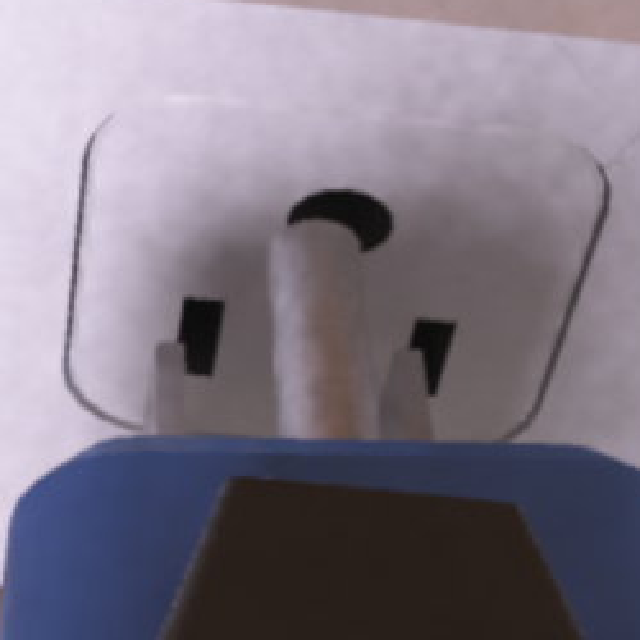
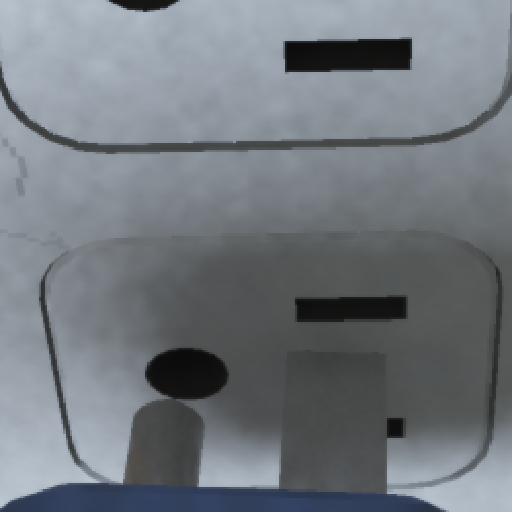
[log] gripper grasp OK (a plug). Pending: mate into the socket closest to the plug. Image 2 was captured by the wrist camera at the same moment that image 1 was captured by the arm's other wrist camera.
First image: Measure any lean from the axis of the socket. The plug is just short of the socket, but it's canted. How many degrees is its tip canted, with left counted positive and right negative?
+5°
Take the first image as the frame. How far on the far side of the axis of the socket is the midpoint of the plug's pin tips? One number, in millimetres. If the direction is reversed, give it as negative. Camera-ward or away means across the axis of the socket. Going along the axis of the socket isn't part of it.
-1.4
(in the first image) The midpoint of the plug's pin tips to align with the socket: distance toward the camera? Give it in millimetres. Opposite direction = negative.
-1.4
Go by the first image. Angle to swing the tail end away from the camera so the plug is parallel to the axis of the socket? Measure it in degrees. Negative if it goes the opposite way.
2
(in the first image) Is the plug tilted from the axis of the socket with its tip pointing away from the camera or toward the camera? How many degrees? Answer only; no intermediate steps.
Away, 2°
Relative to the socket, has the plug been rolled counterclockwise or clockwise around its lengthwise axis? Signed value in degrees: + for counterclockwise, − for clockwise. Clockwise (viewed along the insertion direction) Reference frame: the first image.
-1
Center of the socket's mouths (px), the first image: (325, 291)
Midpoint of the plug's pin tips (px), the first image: (295, 317)
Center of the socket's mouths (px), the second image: (275, 372)
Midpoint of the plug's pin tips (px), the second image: (257, 422)
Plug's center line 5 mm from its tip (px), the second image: (252, 484)
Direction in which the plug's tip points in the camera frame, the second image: [0.05, -0.54, 0.84]
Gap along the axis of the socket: 2.6 mm
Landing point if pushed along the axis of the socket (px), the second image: (258, 388)
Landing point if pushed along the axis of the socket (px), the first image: (296, 275)
